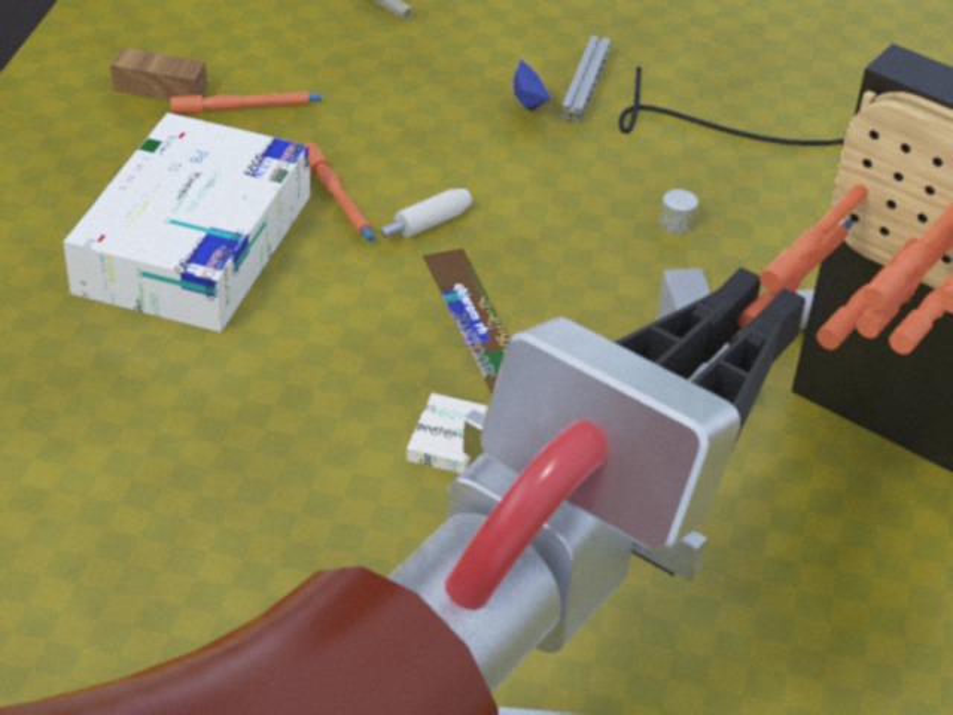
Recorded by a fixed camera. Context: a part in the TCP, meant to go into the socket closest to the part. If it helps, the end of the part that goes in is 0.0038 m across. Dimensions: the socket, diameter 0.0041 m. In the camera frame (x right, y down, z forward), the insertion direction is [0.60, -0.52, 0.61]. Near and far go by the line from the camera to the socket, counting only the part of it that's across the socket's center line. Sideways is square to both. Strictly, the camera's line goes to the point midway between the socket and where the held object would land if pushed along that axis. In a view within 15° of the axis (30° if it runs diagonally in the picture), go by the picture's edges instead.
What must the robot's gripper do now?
It's lined up and straight, so guide it straight in.
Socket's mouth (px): [854, 217]
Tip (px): [849, 222]
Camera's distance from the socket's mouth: 68.9 cm
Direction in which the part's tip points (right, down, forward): [0.60, -0.52, 0.61]
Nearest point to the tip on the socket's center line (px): [849, 222]
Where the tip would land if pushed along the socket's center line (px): [854, 217]
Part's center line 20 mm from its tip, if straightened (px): [823, 248]
